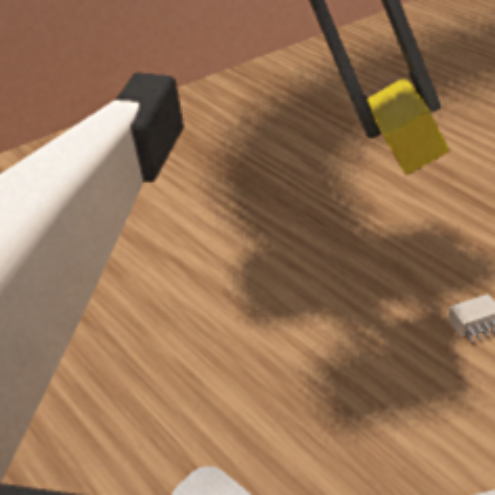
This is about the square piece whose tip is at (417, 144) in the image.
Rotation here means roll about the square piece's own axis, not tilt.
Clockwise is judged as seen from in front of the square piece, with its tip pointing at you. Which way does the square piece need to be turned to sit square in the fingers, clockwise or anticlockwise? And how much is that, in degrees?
8° clockwise
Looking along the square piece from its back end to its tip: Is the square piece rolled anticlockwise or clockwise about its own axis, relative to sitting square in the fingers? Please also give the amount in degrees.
8° clockwise
